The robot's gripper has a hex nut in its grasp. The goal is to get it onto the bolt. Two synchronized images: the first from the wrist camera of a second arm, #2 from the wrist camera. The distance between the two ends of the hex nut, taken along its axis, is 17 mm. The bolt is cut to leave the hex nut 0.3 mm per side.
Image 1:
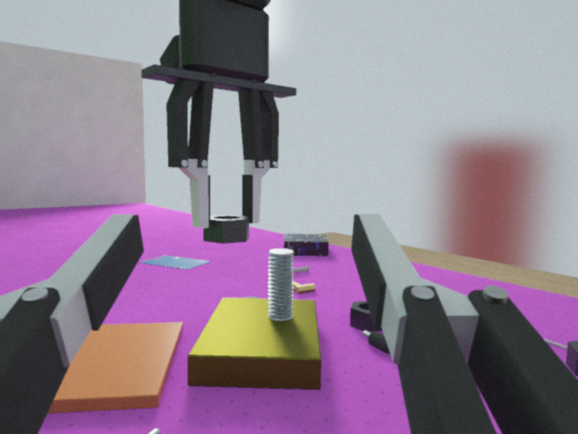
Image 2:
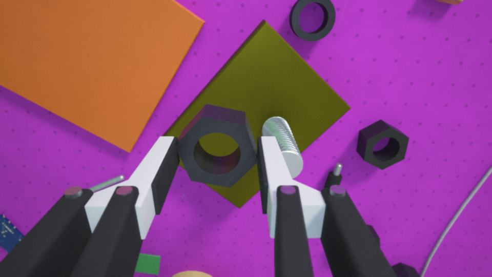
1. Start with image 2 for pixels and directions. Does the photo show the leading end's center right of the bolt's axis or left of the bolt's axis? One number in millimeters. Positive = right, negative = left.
-33.1

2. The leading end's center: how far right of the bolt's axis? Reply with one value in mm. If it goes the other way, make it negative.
-33.1

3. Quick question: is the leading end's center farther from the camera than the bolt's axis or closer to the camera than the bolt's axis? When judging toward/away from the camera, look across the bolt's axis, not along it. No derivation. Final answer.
closer

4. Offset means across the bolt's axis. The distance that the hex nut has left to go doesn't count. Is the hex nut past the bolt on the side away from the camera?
No

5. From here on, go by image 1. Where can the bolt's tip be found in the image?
[281, 251]

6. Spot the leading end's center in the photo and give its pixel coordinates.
[226, 239]

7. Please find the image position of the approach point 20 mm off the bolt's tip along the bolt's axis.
[281, 225]

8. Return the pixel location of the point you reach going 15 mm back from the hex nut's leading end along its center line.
[226, 220]

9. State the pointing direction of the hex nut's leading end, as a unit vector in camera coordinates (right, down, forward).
[-0.01, 0.99, 0.12]

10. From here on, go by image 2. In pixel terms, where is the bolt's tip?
[286, 166]

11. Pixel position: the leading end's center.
[219, 137]

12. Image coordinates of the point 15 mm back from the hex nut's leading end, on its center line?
[217, 152]

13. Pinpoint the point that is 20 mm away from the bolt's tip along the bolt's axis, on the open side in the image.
[292, 187]

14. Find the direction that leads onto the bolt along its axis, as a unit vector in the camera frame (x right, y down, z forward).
[-0.02, -0.42, 0.91]

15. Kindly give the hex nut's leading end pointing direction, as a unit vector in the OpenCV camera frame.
[-0.02, -0.42, 0.91]

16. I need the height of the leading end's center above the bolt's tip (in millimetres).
9.7 mm

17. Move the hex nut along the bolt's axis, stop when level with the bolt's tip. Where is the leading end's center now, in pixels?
[220, 130]

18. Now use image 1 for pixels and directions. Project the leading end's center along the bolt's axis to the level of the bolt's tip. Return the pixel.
[227, 252]

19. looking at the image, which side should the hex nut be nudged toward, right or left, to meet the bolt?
right

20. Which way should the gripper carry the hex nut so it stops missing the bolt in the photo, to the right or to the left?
It should carry it to the right.
